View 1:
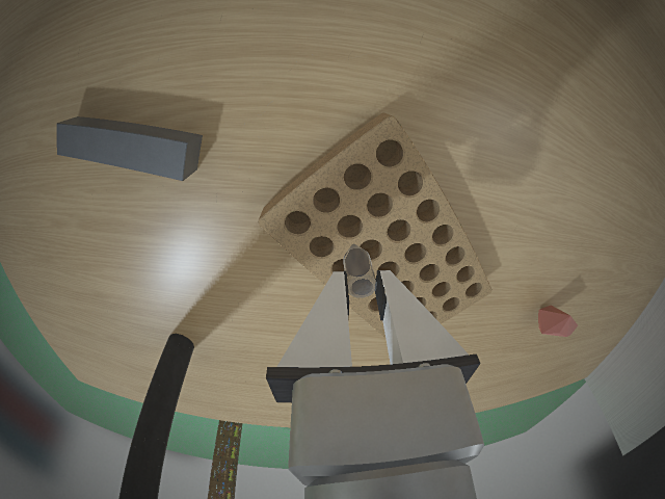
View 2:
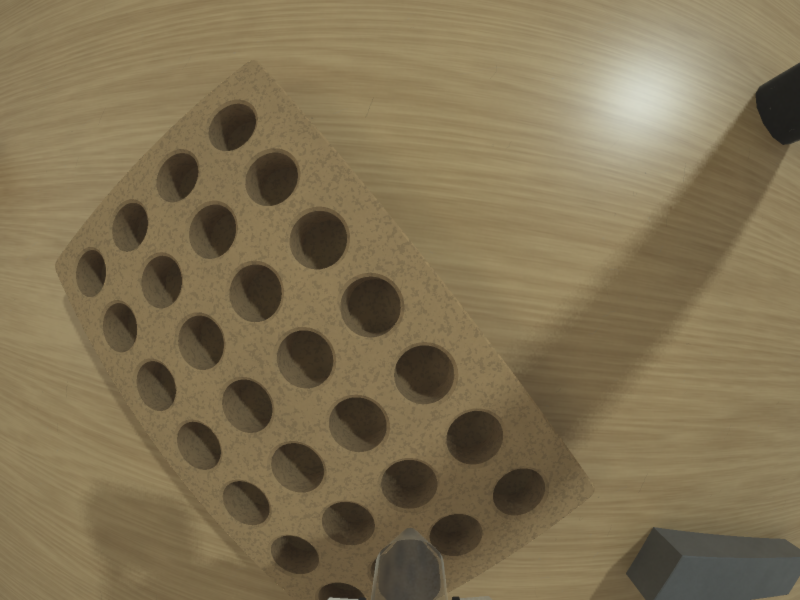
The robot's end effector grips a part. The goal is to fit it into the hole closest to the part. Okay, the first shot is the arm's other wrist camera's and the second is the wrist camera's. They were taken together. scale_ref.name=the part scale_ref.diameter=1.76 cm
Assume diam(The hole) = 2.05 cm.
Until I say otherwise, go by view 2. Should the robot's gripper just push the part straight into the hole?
Yes. It's lined up and straight, so push it straight in.
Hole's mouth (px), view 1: (350, 227)
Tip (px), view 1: (353, 246)
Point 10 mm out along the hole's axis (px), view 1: (351, 233)
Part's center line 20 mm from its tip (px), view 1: (357, 263)
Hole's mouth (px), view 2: (409, 486)
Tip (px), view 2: (410, 533)
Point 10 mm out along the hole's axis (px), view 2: (409, 499)
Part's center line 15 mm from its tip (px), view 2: (409, 563)
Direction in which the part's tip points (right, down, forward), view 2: [0.03, -0.03, 1.00]
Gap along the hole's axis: 30 mm
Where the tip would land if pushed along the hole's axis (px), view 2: (410, 488)
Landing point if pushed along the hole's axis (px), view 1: (349, 226)
